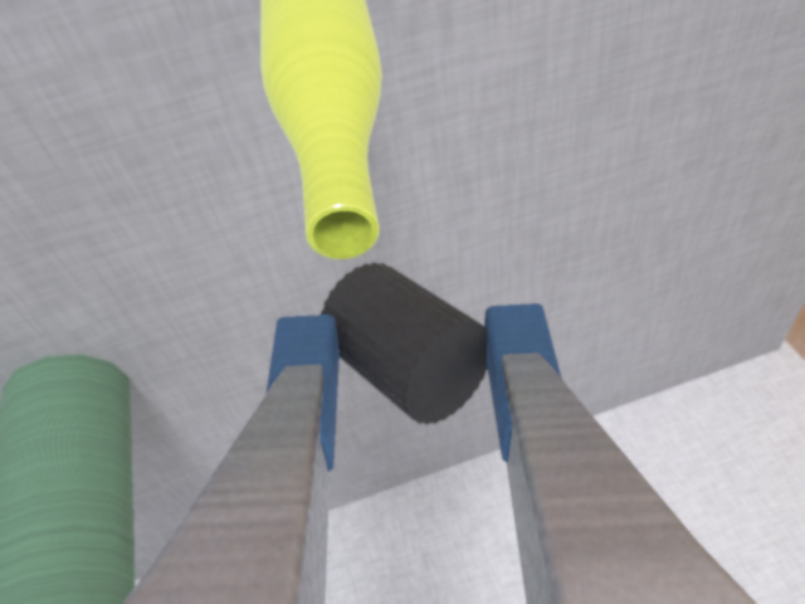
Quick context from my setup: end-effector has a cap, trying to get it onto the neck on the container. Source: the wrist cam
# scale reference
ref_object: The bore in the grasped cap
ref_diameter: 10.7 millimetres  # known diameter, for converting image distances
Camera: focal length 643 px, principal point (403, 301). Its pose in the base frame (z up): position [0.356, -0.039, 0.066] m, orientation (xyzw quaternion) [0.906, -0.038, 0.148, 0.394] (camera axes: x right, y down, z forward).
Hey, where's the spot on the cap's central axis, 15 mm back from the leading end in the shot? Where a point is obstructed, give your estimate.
(430, 359)
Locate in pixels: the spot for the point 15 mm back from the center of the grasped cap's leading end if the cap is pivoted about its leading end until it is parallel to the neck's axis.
(374, 395)
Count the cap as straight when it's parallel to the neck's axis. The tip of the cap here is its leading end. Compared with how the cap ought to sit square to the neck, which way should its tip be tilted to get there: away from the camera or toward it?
Toward it
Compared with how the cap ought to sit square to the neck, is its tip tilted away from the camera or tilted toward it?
Away from the camera
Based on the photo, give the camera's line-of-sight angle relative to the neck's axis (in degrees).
41.6°
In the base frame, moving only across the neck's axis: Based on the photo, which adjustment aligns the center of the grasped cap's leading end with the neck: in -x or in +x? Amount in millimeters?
-x, 2.2 mm
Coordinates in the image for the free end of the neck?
(342, 233)
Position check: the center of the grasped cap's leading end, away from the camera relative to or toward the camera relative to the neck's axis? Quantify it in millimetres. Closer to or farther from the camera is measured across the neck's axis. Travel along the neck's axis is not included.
away, 9.8 mm
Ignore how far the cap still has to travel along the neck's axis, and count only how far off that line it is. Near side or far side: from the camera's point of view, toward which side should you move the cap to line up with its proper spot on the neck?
Near side
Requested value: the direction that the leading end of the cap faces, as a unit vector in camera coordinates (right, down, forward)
[-0.63, -0.43, 0.65]
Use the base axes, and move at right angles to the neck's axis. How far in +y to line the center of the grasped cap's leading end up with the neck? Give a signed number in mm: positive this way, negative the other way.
9.7
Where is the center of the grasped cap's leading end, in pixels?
(362, 309)
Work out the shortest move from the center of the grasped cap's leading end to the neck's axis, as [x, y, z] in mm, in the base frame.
[-2.2, 9.7, -0.2]
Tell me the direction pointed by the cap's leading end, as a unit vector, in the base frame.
[-0.37, -0.21, -0.91]
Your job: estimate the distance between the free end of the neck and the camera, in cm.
9.1 cm
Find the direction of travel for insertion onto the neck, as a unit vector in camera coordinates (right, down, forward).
[-0.15, -0.73, 0.66]
